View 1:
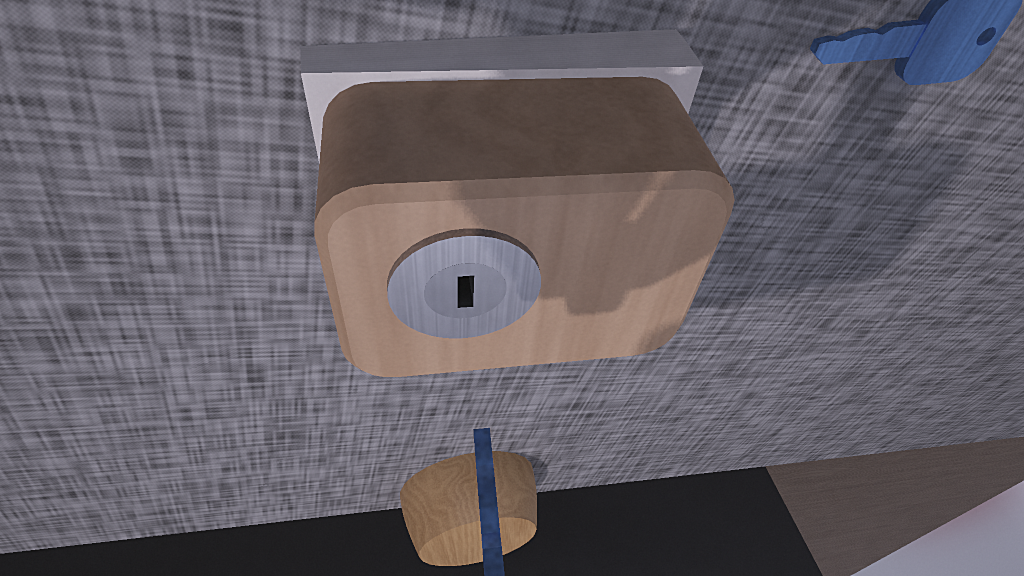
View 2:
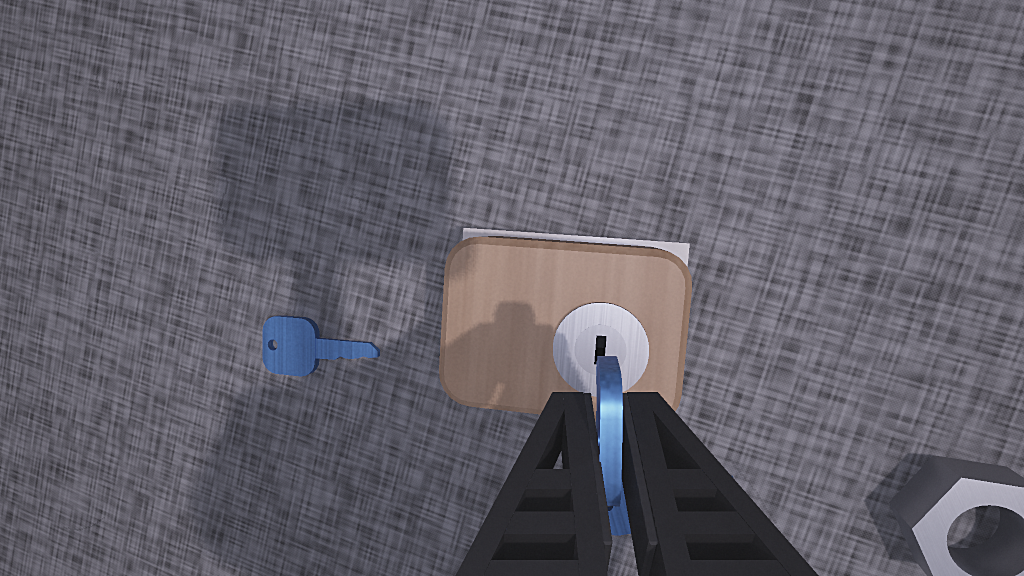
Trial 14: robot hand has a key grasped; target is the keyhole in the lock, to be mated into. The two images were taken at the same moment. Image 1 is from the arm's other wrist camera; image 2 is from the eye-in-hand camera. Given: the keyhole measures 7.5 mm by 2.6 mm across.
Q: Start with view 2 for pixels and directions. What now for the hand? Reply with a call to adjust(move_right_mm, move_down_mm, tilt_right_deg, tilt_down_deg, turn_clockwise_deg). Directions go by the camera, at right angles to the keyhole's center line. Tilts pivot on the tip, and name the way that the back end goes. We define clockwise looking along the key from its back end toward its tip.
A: adjust(-0.4, -0.4, -2, -1, 4)
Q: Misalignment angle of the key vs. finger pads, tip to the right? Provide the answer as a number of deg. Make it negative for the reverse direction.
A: 6.4
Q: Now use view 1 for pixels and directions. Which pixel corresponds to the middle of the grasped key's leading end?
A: [481, 432]
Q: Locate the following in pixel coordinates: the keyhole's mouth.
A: [465, 291]
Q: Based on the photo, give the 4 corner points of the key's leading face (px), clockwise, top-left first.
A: [473, 429], [489, 427], [490, 435], [473, 437]
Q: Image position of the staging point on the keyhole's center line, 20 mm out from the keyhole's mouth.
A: [480, 402]
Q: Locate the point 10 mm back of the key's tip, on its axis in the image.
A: [488, 507]
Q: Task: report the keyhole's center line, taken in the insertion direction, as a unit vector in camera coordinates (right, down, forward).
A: [-0.15, -0.75, 0.65]
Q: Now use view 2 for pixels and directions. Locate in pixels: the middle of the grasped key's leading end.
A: [601, 374]
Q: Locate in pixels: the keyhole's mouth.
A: [600, 350]
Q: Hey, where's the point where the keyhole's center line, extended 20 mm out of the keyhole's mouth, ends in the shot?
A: [599, 367]
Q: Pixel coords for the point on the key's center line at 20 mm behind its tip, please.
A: [604, 401]
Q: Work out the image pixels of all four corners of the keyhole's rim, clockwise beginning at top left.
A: [596, 335], [606, 336], [604, 365], [594, 364]
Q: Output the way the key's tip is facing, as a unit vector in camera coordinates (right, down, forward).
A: [0.11, -0.11, 0.99]
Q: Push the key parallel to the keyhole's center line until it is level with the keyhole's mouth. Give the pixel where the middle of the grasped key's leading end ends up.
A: [602, 351]
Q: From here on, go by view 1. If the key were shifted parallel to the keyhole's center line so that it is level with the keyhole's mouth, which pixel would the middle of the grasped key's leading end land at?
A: [462, 290]
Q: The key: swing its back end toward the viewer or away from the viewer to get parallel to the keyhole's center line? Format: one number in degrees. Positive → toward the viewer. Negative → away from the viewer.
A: -1.2
